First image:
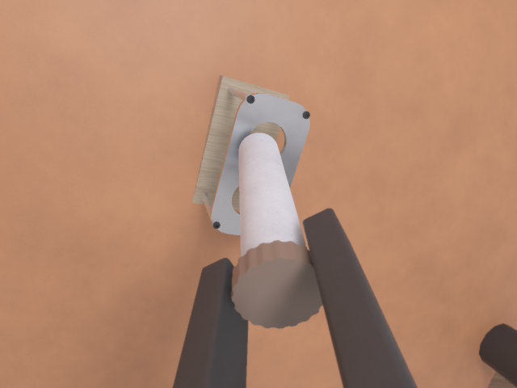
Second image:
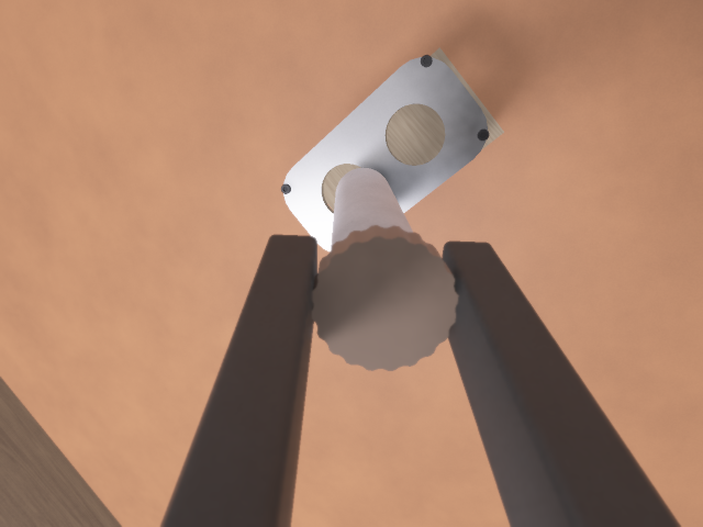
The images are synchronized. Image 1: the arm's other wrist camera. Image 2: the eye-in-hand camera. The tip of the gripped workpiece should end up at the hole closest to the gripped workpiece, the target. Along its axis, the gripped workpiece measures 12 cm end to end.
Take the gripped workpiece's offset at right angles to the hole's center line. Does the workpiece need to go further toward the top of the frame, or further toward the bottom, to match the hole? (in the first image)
Further toward the top
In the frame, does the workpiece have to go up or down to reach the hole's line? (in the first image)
It has to go up in the frame.
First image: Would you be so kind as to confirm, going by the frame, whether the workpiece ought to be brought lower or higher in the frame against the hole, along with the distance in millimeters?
Higher, 4 mm
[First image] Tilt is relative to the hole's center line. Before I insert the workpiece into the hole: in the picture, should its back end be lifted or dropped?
Lifted
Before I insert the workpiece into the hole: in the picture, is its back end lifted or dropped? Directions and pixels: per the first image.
Dropped
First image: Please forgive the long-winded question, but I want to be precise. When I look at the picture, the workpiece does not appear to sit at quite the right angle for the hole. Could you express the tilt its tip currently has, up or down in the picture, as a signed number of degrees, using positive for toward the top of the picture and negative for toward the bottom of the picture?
+7°
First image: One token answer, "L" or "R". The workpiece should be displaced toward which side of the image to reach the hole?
R
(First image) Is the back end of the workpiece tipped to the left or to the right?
left
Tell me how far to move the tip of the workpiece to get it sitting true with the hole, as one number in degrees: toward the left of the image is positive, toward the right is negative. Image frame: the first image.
13°
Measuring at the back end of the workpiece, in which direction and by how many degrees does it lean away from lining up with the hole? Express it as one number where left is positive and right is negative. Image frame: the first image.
+13°
